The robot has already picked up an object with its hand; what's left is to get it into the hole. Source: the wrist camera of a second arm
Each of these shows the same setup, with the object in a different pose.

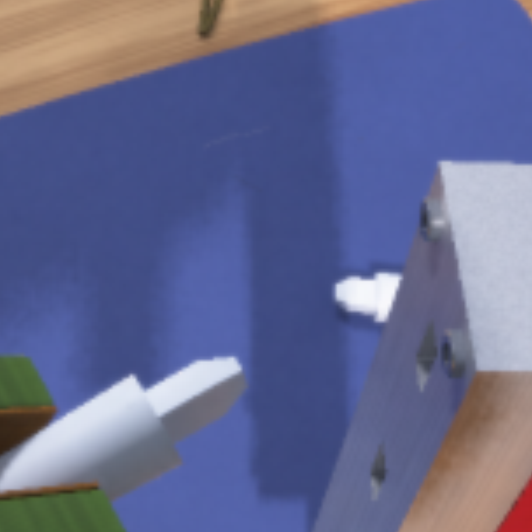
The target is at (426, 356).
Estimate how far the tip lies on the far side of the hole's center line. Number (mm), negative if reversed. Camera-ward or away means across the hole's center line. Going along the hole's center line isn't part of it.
+6.9
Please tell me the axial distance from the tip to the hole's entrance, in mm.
24.7

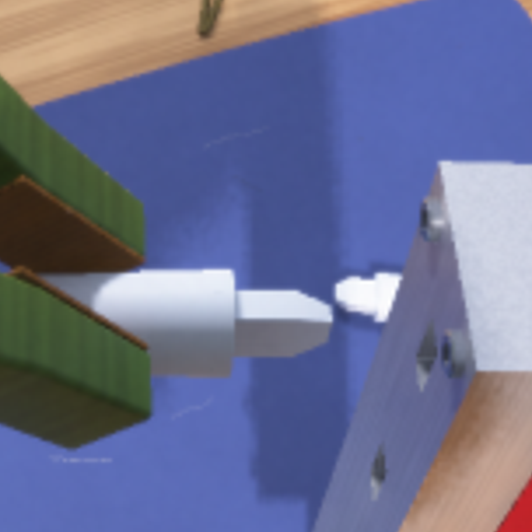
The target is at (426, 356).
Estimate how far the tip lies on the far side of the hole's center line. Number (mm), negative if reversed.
-1.7
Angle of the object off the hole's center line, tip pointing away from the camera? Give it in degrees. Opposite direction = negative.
0
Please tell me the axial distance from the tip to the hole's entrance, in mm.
13.8

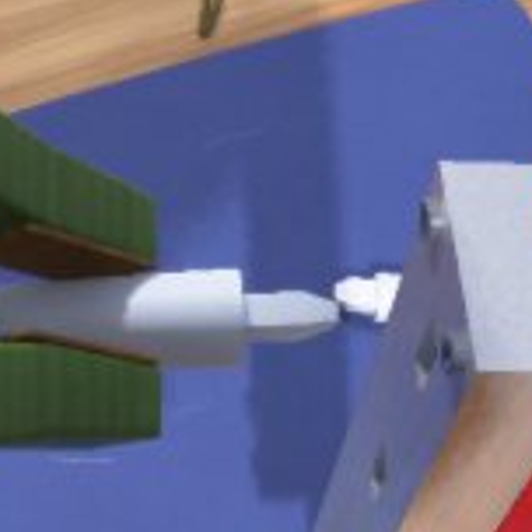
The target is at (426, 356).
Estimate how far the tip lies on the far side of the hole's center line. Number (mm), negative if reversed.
+3.3
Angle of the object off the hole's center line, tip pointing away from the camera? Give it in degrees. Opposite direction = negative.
-2
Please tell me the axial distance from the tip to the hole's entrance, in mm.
11.9

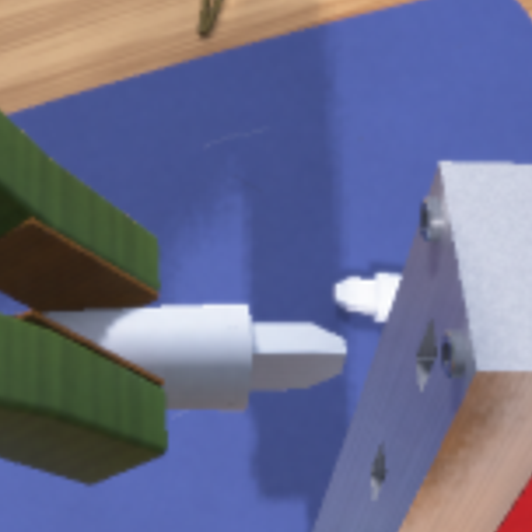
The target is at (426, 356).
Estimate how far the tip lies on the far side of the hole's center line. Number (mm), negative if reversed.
0.0
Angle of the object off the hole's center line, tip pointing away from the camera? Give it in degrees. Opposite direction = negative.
0
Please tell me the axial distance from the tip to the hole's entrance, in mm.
11.6

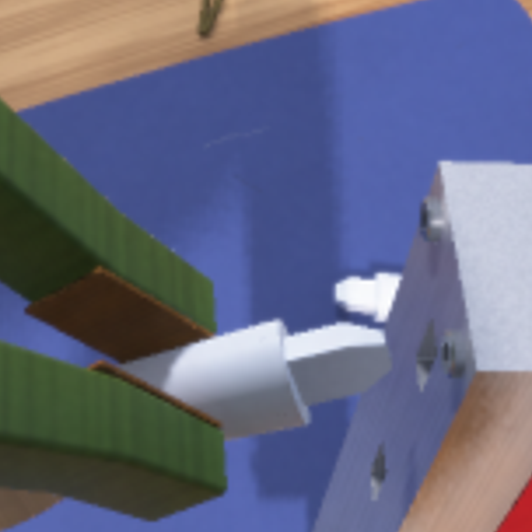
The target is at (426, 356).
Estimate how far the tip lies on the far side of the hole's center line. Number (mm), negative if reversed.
+1.3
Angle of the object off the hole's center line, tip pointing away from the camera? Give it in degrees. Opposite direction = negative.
-16
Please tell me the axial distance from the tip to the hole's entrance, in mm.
5.1

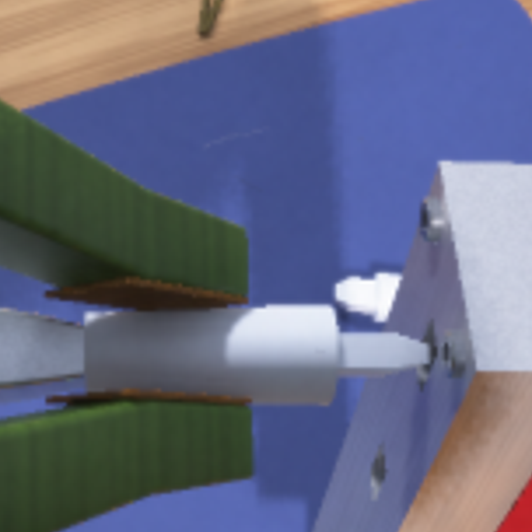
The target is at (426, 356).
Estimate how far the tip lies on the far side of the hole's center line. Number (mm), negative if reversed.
-0.1
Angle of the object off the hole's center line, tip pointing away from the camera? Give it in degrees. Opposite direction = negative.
-1
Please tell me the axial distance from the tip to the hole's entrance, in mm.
0.2

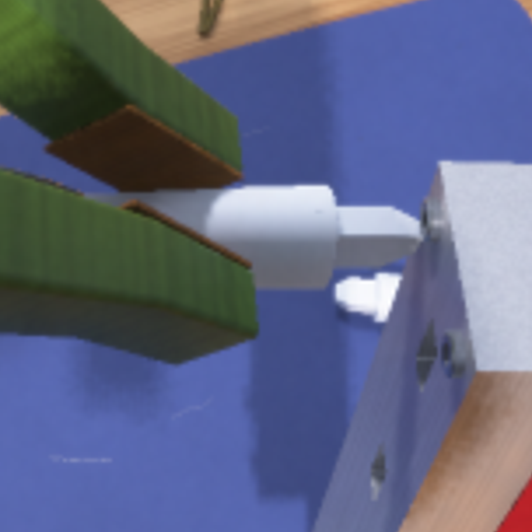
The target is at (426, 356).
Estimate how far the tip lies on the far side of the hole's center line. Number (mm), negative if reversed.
+2.5
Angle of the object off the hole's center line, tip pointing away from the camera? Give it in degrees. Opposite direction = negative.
+3
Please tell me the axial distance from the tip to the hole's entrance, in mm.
0.5
